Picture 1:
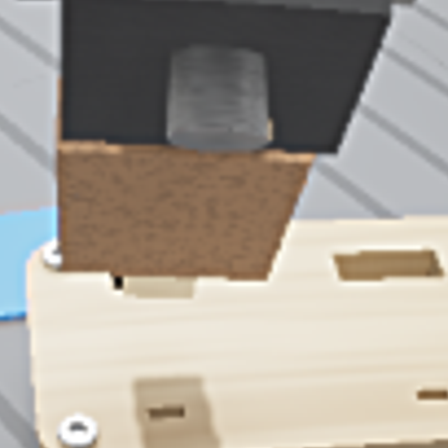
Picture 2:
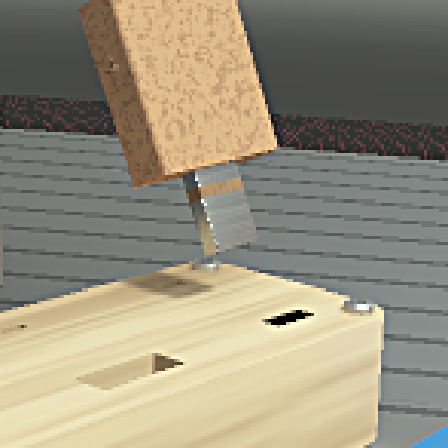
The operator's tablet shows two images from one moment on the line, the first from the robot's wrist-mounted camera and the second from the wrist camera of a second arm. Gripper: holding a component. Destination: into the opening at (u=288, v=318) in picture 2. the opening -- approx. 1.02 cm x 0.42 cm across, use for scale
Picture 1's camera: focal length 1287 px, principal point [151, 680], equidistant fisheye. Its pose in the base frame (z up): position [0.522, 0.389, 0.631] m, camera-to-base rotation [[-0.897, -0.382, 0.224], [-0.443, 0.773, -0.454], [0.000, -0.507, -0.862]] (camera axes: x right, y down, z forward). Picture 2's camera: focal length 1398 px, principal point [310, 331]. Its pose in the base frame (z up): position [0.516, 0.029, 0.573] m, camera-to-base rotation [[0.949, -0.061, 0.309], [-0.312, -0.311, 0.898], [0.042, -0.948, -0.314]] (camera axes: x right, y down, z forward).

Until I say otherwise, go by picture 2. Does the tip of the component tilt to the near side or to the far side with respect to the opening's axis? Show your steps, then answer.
If it were straight, the component would be seen about 75° from end-on
It's seen about 91° from end-on
Its rear end leans 91 - 75 = 16° to the far side, so its tip points to the near side
=> near side
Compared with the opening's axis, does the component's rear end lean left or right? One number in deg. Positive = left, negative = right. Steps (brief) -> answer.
Tip at [232, 247]
30 mm back along its center line: [183, 86]
If it were straight, that would be at [236, 79]
The difference has a component of 54.9 px left
At about 5.67 px/mm, that's 54.9 / 5.67 = 9.7 mm
Its rear end leans asin(9.7 / 30) = 19° that way, so its tip points right
=> +19
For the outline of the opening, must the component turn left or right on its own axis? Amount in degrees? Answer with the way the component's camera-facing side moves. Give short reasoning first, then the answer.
Across its tip, its midline runs from [212, 253] to [252, 242]
Matched to the opening, that would run from [214, 252] to [250, 242]
So it's rolled about 6° left
=> 6° right
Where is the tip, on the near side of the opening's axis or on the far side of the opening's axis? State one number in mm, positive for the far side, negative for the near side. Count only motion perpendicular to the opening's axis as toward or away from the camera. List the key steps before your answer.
Picture 2: tip at [232, 247], opening at [288, 318]
Picture 1: tip at [157, 286], opening at [144, 278]
Let g be the gap along the axis, d the offset away from picture 2's camera, and s the offset to the right in picture 2
s ≈ -10.5 mm
In picture 2 it looks 12.2 mm out along the axis: 0.95 g + 0.31 d + 0.01 s = 12.2
In picture 1 it looks -1.1 mm out along the axis: 0.75 g - 0.48 d + 0.46 s = -1.1
Solving: g = 10.3 mm, d = 8.3 mm
=> +8.3
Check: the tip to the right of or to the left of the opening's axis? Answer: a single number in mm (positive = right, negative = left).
-10.5
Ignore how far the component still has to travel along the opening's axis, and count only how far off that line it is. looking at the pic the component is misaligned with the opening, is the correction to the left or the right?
to the right
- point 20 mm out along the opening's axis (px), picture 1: [143, 176]
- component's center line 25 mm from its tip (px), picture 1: [170, 206]
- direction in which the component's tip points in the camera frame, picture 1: [-0.06, 0.11, 0.99]
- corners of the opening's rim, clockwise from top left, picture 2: [261, 321], [298, 309], [316, 314], [279, 327]
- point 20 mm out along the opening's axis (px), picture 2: [293, 207]
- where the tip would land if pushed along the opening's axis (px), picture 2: [231, 302]
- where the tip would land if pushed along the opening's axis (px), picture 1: [157, 337]
